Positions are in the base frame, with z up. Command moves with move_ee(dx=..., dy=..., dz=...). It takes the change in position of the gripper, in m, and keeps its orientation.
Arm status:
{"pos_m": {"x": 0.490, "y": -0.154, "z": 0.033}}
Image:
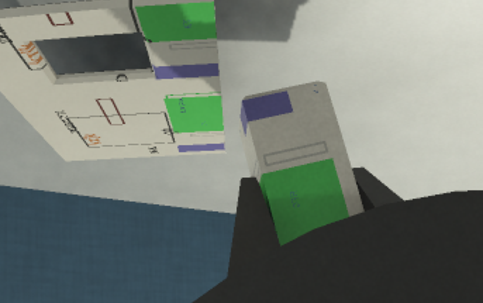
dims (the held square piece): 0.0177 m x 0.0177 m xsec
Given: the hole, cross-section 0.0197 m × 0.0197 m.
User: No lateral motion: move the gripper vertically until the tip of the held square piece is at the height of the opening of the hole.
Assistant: move_ee(dx=0.000, dy=0.000, dz=-0.002)
